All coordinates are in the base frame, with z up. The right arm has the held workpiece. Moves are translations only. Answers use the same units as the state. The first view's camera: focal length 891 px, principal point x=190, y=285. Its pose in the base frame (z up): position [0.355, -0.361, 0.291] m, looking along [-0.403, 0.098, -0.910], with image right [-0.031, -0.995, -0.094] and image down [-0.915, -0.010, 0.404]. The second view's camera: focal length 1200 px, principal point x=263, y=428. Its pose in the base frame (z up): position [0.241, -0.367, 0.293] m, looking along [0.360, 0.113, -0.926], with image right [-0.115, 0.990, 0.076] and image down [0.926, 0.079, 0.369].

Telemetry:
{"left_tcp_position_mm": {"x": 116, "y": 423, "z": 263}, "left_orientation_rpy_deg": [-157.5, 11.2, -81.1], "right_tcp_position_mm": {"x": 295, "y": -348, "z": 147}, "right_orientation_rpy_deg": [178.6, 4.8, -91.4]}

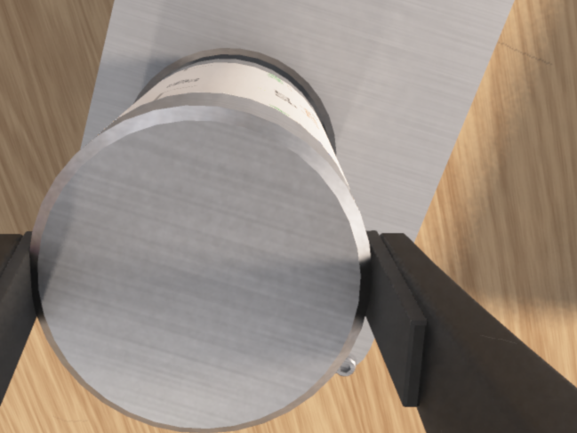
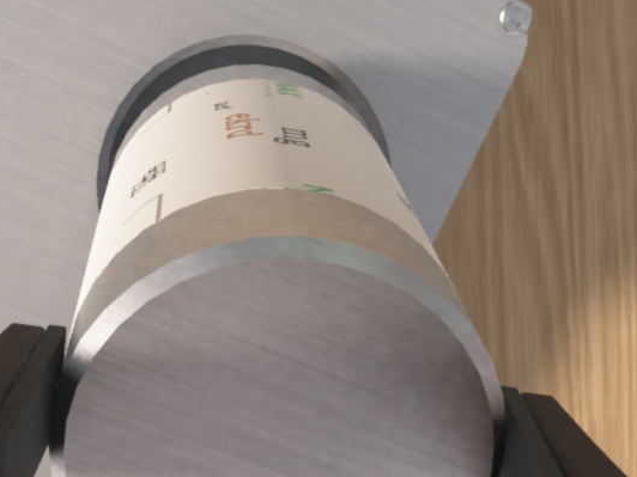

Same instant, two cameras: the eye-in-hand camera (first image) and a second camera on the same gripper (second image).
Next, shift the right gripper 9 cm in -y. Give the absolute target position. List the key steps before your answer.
Now at {"x": 295, "y": -348, "z": 147}
Move by {"x": 0, "y": -90, "z": 0}
x: 295 + 0 = 295
y: -348 - 90 = -438
z: 147 + 0 = 147
Answer: {"x": 295, "y": -438, "z": 147}
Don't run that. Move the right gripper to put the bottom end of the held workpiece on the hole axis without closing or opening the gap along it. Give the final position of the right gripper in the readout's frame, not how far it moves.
{"x": 294, "y": -348, "z": 147}
